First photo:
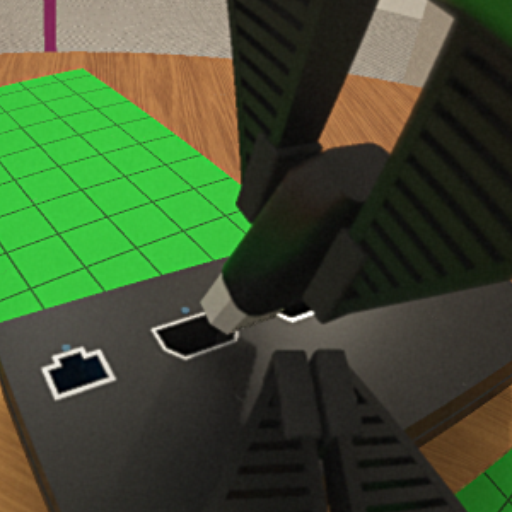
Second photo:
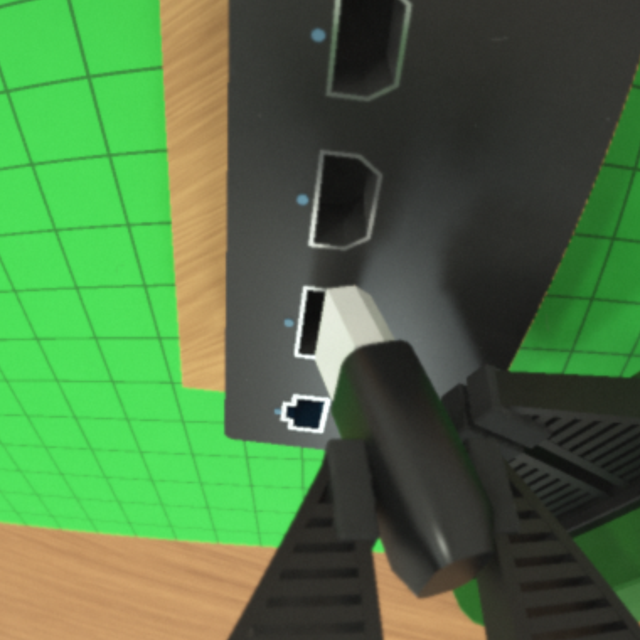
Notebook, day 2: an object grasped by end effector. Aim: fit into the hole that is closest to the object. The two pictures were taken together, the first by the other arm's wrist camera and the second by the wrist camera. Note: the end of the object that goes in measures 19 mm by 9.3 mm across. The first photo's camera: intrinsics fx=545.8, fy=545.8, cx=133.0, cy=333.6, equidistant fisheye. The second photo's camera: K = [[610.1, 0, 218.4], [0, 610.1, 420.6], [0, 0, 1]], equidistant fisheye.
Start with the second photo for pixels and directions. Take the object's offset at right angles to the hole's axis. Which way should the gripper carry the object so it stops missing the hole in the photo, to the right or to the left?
It should carry it to the left.
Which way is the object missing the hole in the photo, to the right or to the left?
It's missing it to the right.
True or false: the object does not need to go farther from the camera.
False
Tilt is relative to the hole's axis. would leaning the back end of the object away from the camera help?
no
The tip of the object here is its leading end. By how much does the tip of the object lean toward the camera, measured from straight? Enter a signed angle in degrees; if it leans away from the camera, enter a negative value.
3°
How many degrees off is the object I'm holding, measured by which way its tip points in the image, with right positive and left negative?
-20°
